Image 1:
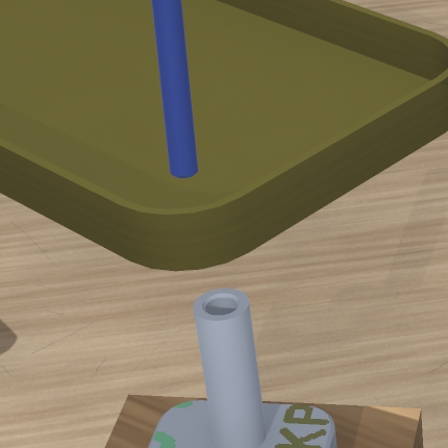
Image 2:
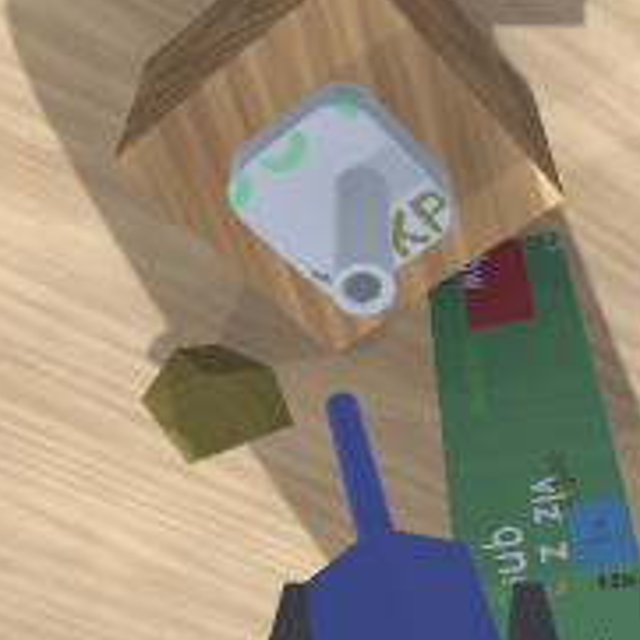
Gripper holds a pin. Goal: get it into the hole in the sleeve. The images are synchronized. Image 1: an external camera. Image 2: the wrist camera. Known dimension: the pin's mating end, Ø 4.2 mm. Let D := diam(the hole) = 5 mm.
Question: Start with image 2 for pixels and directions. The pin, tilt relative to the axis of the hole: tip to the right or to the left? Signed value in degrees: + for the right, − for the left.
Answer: -8

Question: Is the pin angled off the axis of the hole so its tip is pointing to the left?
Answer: yes
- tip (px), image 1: (184, 174)

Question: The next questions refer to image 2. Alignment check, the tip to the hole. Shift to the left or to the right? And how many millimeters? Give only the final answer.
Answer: right, 3.0 mm
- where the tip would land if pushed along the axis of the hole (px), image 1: (205, 312)
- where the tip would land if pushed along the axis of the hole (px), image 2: (341, 289)

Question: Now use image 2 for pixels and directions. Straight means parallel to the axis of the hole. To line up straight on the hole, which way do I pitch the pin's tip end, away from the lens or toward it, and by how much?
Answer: Toward the lens, 8°

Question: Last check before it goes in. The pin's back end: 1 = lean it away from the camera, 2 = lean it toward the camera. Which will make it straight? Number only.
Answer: 1
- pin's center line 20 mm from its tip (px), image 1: (170, 41)
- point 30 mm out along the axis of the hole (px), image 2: (367, 432)
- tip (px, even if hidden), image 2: (341, 405)
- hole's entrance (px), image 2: (363, 289)
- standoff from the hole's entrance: 25.0 mm
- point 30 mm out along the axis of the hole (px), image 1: (197, 137)
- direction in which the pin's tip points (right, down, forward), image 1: [0.03, 0.91, 0.41]
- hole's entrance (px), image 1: (221, 304)
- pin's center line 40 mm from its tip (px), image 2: (399, 623)
